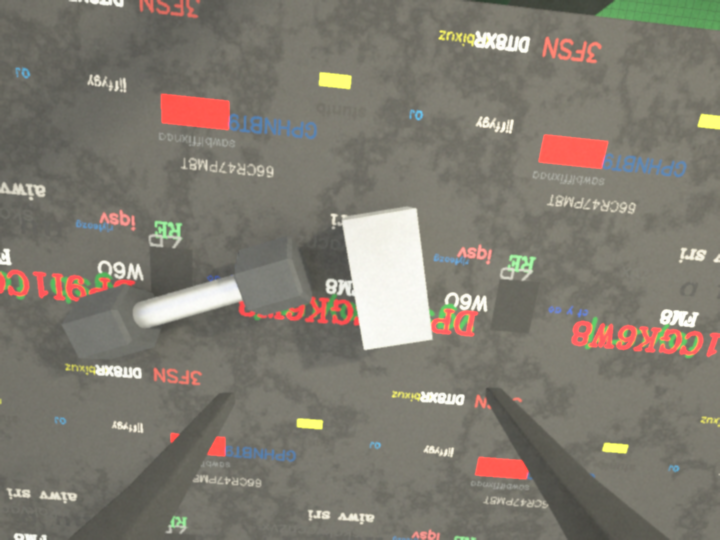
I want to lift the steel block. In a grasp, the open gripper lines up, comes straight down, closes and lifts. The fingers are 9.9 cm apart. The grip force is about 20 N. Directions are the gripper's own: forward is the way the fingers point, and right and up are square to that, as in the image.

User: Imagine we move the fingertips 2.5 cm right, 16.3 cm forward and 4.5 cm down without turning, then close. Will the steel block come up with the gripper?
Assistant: No.

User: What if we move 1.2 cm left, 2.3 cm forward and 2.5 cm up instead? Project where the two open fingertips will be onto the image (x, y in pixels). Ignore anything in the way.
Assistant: (221, 317) and (443, 313)

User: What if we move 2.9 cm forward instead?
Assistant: (256, 362) and (463, 358)

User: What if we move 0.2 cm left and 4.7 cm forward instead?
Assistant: (262, 345) and (448, 342)

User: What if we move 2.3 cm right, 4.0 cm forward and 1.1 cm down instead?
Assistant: (309, 370) and (500, 367)

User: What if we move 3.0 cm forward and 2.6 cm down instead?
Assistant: (261, 408) and (459, 405)

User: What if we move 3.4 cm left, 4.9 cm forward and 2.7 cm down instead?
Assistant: (209, 390) and (388, 387)

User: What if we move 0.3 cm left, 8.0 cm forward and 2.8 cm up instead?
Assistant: (272, 279) and (434, 276)

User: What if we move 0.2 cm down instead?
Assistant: (235, 402) and (485, 397)
